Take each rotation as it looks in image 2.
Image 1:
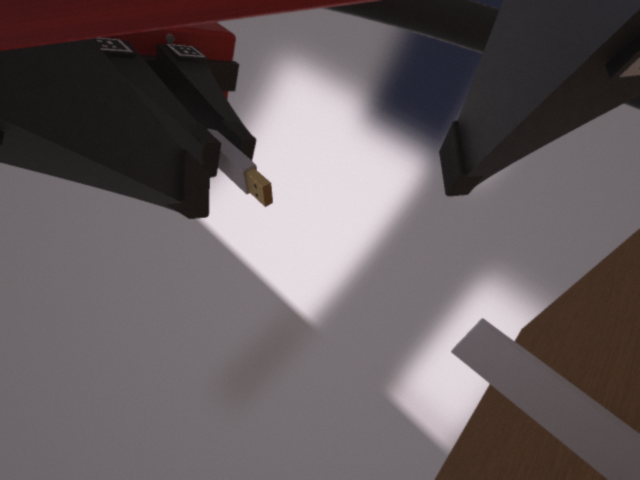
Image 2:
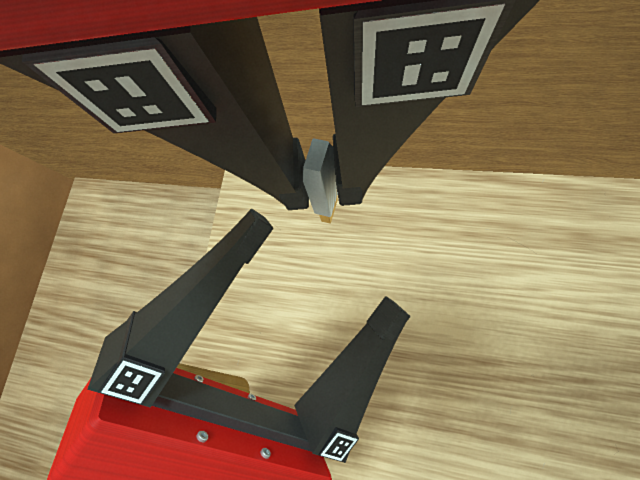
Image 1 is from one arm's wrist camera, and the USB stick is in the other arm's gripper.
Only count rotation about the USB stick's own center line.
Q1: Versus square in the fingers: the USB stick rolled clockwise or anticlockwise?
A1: clockwise
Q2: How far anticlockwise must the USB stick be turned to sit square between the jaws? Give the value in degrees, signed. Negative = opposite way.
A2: 19
